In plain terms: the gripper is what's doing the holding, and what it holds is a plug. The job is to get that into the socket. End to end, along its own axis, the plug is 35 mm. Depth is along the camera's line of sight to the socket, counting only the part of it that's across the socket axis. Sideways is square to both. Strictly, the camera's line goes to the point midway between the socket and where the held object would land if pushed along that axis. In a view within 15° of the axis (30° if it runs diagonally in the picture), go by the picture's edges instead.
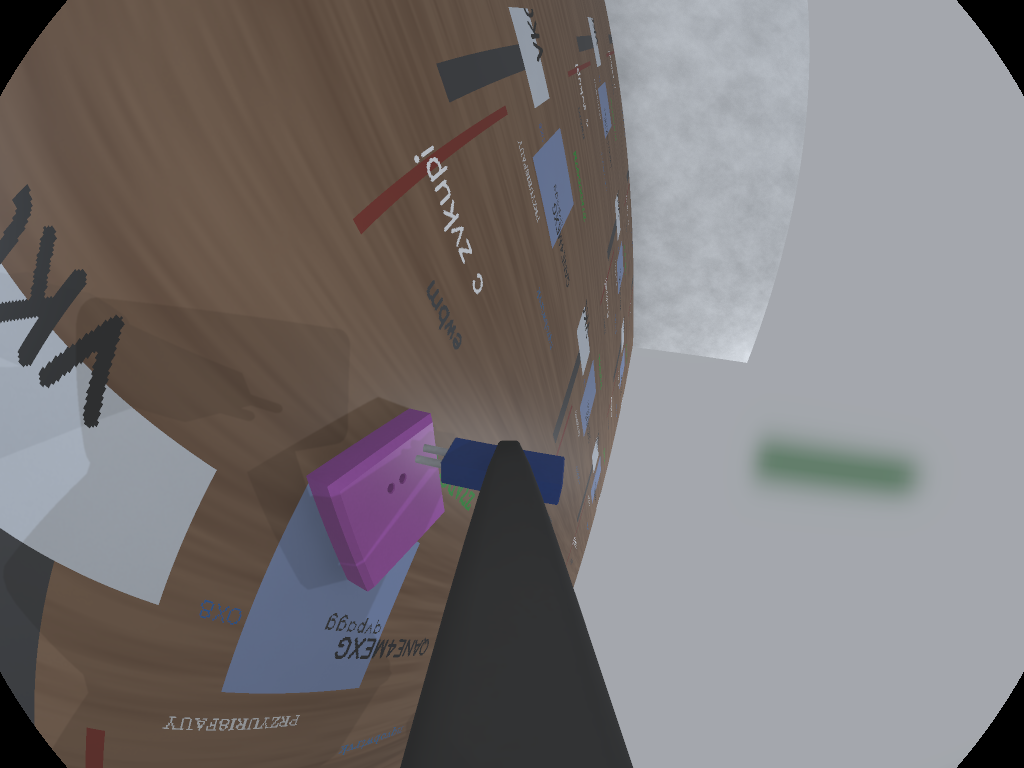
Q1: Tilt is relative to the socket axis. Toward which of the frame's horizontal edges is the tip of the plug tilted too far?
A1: Toward the bottom edge
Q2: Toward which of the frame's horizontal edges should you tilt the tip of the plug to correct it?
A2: Toward the top edge
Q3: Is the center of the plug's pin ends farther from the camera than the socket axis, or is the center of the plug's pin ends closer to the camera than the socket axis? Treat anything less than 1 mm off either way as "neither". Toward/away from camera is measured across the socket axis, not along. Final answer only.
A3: closer
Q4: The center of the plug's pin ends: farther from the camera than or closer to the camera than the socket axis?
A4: closer
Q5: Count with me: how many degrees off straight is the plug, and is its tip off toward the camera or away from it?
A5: 15 degrees, toward the camera.
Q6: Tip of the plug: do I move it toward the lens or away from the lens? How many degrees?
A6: Away from the lens, 15°
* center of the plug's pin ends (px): (420, 453)
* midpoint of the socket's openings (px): (397, 483)
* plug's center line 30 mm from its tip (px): (541, 476)
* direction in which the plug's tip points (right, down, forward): [-0.98, -0.16, 0.11]
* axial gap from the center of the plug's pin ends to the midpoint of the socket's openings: 0.8 cm
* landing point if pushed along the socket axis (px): (395, 445)
